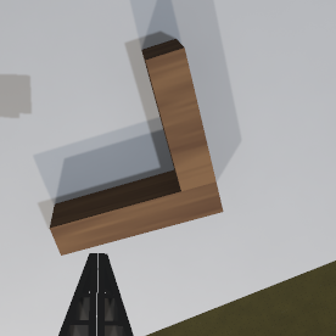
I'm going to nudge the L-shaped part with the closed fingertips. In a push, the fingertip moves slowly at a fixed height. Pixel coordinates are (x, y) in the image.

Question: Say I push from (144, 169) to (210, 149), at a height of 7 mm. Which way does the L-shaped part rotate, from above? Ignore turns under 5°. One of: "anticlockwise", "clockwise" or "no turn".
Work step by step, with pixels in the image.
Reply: In the image, it goes mostly right.
The center of mass is at (152, 169). Projected to the push's height, it's at (151, 164).
The push's line passes through the center of mass.
Pushing right, through the center of mass, slides it with almost no turn.
Answer: no turn
